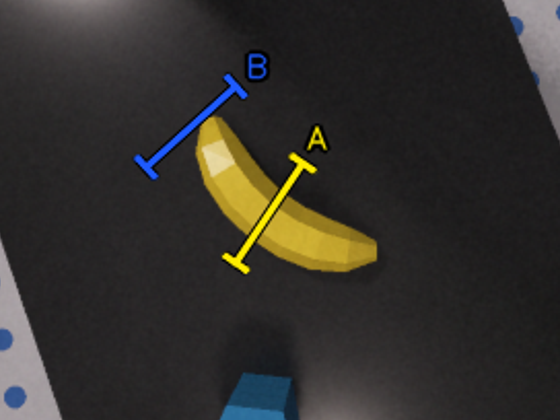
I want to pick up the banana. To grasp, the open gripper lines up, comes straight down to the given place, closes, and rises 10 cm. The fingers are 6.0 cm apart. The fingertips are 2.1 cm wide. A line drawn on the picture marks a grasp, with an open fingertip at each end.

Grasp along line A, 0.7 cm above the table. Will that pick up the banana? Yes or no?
Yes
